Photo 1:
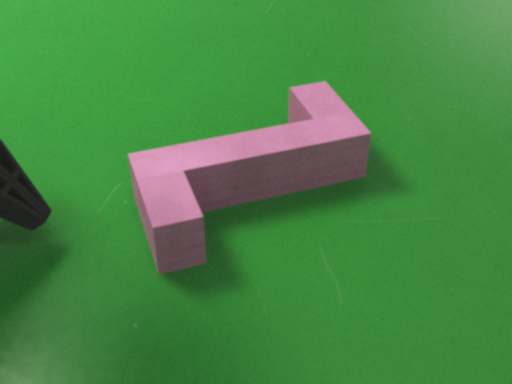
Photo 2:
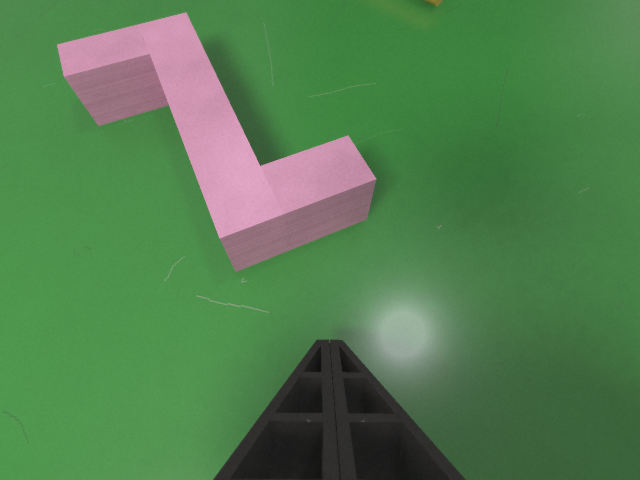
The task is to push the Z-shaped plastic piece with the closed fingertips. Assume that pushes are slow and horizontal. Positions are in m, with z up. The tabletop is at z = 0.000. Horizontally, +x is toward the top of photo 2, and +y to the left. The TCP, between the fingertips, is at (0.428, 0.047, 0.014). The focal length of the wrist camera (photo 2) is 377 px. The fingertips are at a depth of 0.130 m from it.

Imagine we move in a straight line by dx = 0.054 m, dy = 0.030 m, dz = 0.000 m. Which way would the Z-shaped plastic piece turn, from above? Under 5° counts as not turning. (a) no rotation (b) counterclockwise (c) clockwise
a

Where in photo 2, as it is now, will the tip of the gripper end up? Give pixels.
(254, 219)

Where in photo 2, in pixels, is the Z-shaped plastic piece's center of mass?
(208, 130)
